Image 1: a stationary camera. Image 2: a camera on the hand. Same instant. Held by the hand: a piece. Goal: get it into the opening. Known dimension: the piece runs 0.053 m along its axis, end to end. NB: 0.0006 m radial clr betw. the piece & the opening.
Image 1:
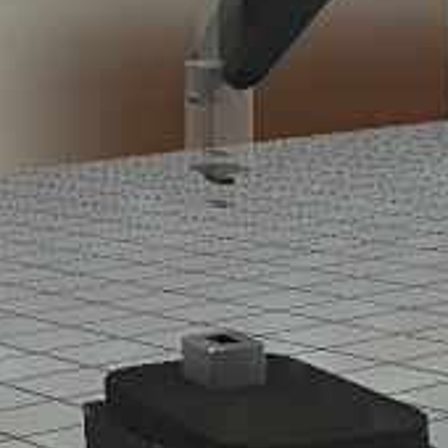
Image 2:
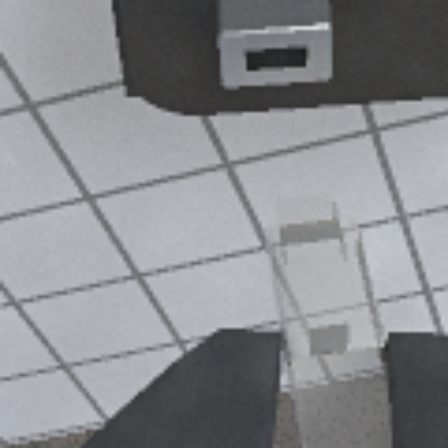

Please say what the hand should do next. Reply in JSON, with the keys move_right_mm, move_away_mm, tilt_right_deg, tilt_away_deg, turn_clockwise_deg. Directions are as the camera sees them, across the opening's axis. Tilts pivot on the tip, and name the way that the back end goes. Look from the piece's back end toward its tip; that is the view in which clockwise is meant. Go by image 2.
{"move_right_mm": -1.8, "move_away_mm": -0.1, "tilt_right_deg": -4, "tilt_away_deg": 1, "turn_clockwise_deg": 0}
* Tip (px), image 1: [219, 203]
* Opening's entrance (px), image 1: [222, 339]
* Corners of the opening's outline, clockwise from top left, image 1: [204, 336], [223, 334], [241, 341], [221, 344]
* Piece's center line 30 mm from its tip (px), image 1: [218, 49]
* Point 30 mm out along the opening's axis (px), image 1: [215, 187]
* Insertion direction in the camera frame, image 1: [0.05, 0.99, 0.14]
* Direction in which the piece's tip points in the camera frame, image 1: [0.01, 0.98, 0.20]
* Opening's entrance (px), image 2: [276, 58]
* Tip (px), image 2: [304, 203]
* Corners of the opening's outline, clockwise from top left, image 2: [245, 50], [307, 46], [307, 66], [246, 70]
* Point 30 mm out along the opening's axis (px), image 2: [292, 222]
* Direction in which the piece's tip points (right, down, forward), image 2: [-0.11, -0.81, 0.57]
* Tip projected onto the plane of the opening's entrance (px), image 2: [288, 57]
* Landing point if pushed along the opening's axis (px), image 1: [226, 340]
